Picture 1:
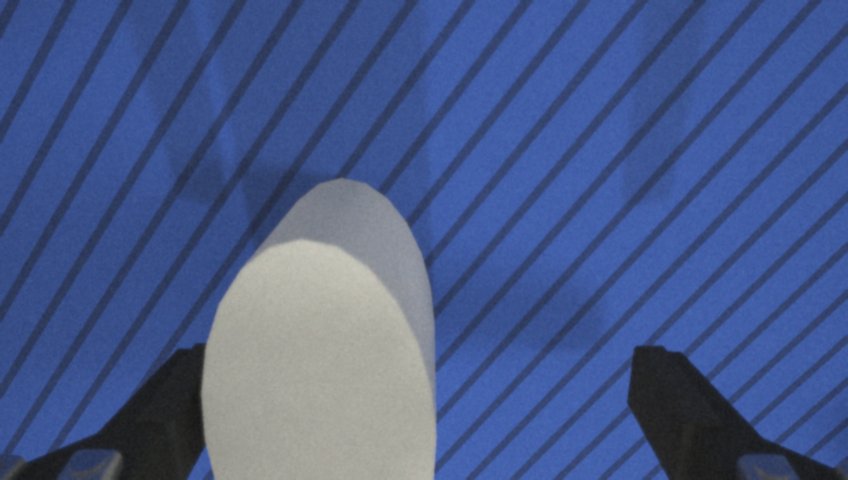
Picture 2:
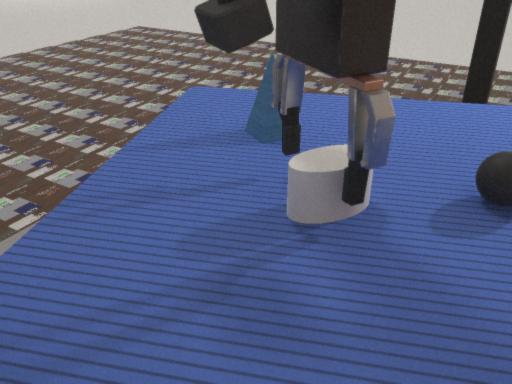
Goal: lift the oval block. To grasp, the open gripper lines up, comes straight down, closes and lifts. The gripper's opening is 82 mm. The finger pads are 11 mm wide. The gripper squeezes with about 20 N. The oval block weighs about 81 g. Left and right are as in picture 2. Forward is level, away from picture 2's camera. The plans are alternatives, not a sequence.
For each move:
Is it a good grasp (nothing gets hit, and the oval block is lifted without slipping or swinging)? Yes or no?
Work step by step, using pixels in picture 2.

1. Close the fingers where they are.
Open fingertips: [293, 154] and [349, 198]
Their height above the table: 20 mm
Way in: clear.
The fingers overlap it by 22 mm from their tips.
Width at the pads: 38 mm
Once gripped, the pads press on it head-on.
Weight: about 81 g
Center of mass: [330, 183], 1 mm horizontally from the middle of where it's gripped
The pads can hold that.
Answer: Yes

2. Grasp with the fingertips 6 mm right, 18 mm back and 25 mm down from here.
Open fingertips: [300, 190] and [358, 240]
Their height above the table: -5 mm
Way in: a finger hits the table at [355, 241].
Answer: No

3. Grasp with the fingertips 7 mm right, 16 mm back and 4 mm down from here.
Open fingertips: [302, 167] and [362, 214]
Their height above the table: 16 mm
Way in: clear.
The fingers overlap it by 26 mm from their tips.
Width at the pads: 38 mm
Once gripped, the pads press on it head-on.
Weight: about 81 g
Center of mass: [330, 183], 0 mm horizontally from the middle of where it's gripped
The pads can hold that.
Answer: Yes

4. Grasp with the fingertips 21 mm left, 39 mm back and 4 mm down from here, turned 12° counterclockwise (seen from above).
Open fingertips: [259, 182] and [337, 229]
Their height above the table: 16 mm
Way in: clear.
The fingers overlap it by 26 mm from their tips.
They meet a corner or a slope.
That's too steep for friction to hold.
Answer: No

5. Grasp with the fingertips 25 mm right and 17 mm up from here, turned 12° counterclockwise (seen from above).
Open fingertips: [314, 137] and [395, 173]
Their height above the table: 37 mm
Way in: clear.
The fingers overlap it by 5 mm from their tips.
Width at the pads: 32 mm
Once gripped, the pads press on it about 20° from head-on.
Weight: about 81 g
Center of mass: [330, 183], 24 mm horizontally from the middle of where it's gripped
The pads can hold that.
Answer: Yes

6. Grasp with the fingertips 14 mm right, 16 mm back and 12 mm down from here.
Open fingertips: [310, 175] and [371, 224]
Their height above the table: 8 mm
Way in: clear.
The fingers overlap it by 34 mm from their tips.
Width at the pads: 38 mm
Once gripped, the pads press on it about 5° from head-on.
Weight: about 81 g
Center of mass: [330, 183], 7 mm horizontally from the middle of where it's gripped
The pads can hold that.
Answer: Yes

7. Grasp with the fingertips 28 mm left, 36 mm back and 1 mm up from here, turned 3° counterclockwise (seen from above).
Open fingertips: [257, 173] and [318, 223]
Their height above the table: 21 mm
Way in: clear.
The fingers overlap it by 21 mm from their tips.
They only catch its edge, so the first finger pushes it aside.
Answer: No

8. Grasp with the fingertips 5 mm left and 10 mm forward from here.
Open fingertips: [286, 149] and [340, 191]
Their height above the table: 20 mm
Way in: a finger hits the oval block at [340, 169].
Answer: No
